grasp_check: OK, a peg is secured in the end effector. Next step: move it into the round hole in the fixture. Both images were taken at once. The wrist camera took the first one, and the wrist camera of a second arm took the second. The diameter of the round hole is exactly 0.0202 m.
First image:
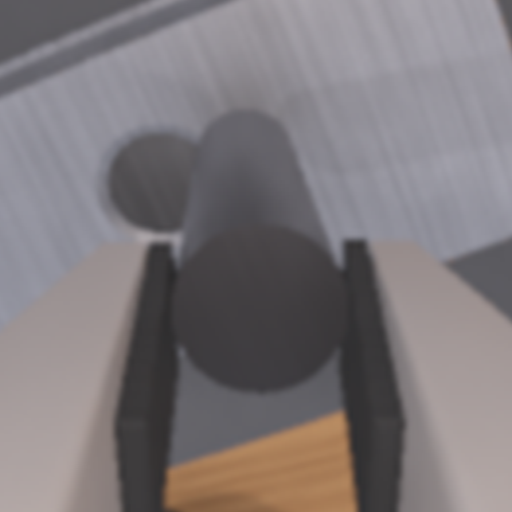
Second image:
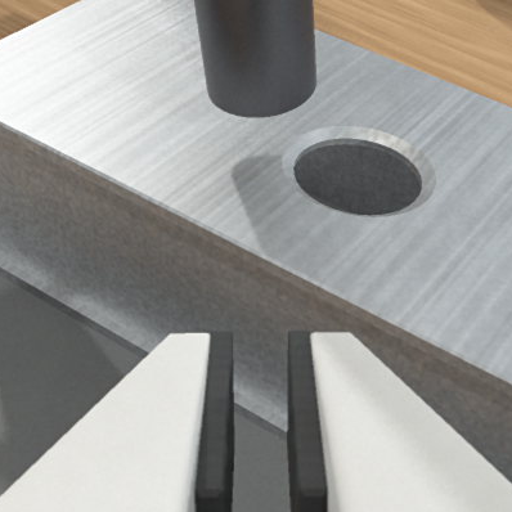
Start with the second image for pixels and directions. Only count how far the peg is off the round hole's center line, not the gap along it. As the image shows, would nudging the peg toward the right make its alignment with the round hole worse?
No

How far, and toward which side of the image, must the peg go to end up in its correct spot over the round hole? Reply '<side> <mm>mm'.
right 17mm

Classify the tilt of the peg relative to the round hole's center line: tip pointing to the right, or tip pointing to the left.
right

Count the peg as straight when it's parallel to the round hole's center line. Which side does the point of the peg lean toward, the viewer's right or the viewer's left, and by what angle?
The viewer's right, 9.2°

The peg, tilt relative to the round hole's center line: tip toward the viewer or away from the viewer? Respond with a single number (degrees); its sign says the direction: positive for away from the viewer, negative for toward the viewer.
6.0

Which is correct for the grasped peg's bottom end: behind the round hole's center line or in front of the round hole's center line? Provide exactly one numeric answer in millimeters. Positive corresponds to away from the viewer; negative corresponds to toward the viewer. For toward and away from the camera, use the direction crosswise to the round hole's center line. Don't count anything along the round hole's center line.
6
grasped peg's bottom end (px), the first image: (245, 157)
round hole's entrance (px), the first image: (161, 186)
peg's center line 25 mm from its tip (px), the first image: (248, 185)
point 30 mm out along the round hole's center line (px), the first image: (146, 258)
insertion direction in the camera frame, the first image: [0.00, -0.43, 0.90]
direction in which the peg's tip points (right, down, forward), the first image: [-0.03, -0.25, 0.97]
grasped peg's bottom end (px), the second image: (261, 83)
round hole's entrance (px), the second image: (359, 168)
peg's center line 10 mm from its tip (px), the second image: (256, 25)
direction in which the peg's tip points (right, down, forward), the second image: [0.08, 0.64, 0.77]
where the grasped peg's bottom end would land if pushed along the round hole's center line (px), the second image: (256, 132)
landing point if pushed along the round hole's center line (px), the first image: (245, 140)
